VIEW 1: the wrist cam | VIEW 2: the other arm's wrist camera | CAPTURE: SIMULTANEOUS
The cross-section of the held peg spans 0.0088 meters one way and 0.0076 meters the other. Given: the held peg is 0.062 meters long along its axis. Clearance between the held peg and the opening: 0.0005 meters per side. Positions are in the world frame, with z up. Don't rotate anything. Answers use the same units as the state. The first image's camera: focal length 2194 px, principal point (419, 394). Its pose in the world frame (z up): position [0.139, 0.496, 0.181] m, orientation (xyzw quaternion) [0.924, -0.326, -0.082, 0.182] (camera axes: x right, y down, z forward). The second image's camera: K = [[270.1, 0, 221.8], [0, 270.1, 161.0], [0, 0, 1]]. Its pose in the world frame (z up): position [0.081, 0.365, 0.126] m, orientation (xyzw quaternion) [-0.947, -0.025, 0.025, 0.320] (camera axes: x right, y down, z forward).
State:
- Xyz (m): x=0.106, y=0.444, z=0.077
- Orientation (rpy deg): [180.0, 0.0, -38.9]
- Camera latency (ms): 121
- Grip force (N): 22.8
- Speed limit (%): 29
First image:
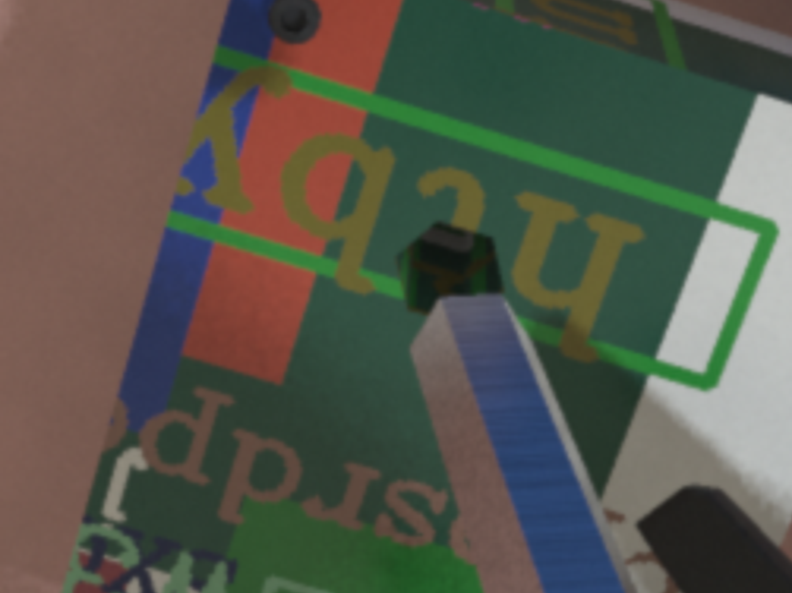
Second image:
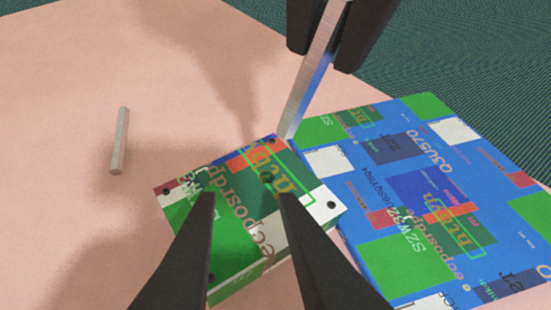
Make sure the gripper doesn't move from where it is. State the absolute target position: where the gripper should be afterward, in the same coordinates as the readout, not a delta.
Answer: x=0.106, y=0.444, z=0.077
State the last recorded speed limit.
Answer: 29%
